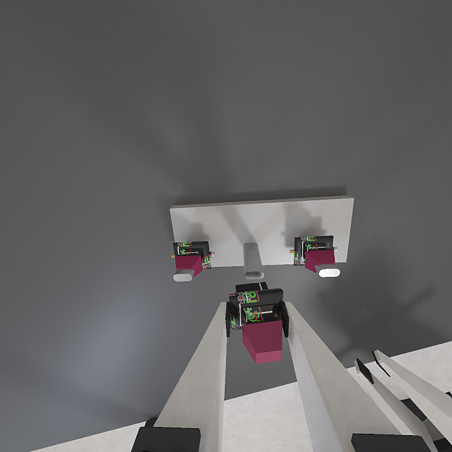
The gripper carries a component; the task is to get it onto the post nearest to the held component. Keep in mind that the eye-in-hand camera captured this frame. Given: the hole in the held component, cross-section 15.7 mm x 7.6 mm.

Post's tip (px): (254, 275)
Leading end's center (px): (250, 289)
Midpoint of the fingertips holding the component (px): (255, 309)
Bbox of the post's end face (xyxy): [244, 271, 264, 279]
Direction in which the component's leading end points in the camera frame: [-0.10, -0.47, 0.87]
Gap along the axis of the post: 12.8 mm
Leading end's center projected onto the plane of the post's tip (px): (249, 279)
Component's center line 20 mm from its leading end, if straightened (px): (252, 310)
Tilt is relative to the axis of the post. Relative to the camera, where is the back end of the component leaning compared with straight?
Away from the camera
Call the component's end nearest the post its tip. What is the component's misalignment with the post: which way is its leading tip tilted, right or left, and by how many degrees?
Left, 7 degrees
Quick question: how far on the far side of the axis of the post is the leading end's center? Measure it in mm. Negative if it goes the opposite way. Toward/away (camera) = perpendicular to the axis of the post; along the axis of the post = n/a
+3.1
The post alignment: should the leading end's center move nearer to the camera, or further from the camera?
Nearer
